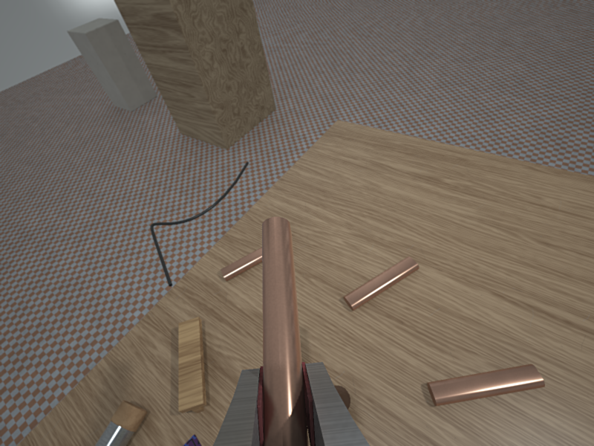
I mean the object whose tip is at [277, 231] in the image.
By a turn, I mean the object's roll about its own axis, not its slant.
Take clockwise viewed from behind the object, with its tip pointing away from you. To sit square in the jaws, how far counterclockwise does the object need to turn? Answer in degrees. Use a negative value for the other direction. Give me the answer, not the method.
-5.9
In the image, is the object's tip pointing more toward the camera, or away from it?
away
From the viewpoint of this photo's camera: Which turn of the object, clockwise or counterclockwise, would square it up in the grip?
clockwise
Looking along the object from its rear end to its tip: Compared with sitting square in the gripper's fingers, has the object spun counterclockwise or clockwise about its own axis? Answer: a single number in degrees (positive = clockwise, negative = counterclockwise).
-5.9
